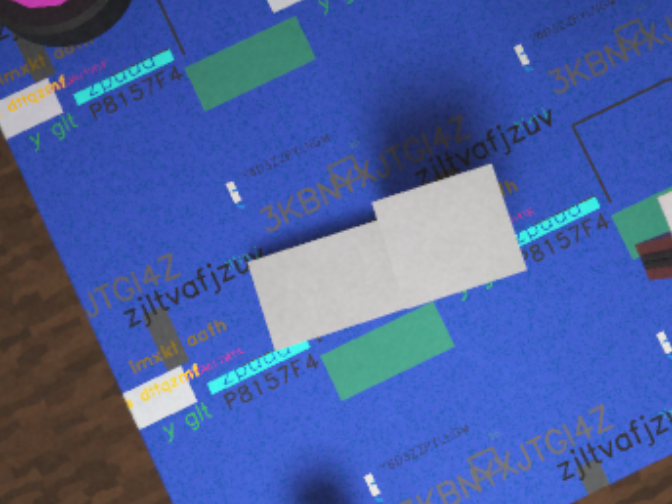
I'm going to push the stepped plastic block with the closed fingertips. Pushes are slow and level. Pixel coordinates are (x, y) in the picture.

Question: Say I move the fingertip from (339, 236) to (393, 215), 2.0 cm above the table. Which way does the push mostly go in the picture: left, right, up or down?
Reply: right

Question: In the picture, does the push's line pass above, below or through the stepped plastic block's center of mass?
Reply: Above it

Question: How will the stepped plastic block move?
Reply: It slides, and turns clockwise by about 10° (seen from above).
